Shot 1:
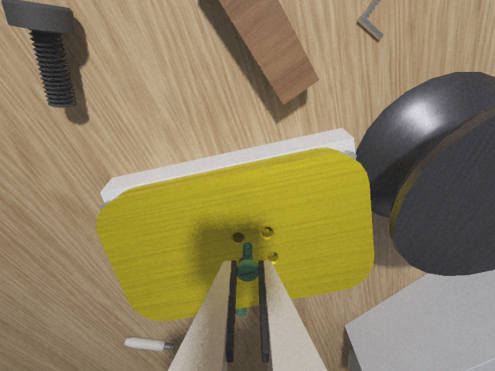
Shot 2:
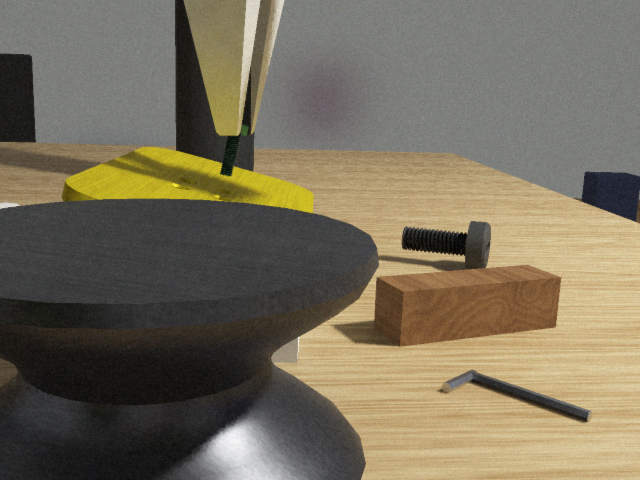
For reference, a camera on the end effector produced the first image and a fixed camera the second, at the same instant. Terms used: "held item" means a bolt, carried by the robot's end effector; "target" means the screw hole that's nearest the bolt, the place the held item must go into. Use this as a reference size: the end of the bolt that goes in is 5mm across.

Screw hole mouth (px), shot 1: (238, 238)
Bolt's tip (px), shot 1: (247, 246)
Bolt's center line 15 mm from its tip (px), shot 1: (247, 265)
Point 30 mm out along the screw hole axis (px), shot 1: (235, 276)
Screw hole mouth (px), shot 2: (225, 191)
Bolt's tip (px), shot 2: (225, 175)
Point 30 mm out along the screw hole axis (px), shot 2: (244, 116)
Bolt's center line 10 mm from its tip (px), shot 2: (231, 149)
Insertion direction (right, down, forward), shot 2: [-0.27, 0.94, 0.20]
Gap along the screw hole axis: 7.0 mm
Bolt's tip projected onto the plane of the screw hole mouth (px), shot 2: (221, 192)
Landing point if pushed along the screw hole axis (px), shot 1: (247, 238)
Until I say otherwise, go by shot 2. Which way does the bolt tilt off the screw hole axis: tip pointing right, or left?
Right
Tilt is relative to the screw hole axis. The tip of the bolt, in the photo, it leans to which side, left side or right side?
right
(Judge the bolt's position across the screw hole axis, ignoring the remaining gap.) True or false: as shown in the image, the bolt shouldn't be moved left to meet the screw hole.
True
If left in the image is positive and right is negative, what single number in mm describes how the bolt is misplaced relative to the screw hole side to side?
+1.6 mm
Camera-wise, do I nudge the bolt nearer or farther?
farther
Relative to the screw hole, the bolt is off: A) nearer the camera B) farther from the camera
A
